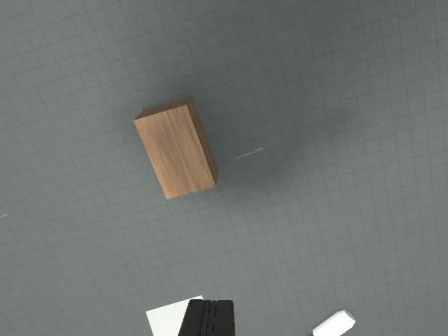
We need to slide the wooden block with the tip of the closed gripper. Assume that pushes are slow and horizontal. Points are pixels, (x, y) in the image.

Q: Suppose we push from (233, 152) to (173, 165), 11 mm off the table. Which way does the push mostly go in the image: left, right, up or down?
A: left

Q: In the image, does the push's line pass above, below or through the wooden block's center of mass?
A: Below it

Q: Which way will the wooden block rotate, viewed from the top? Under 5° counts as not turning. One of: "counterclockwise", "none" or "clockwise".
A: clockwise
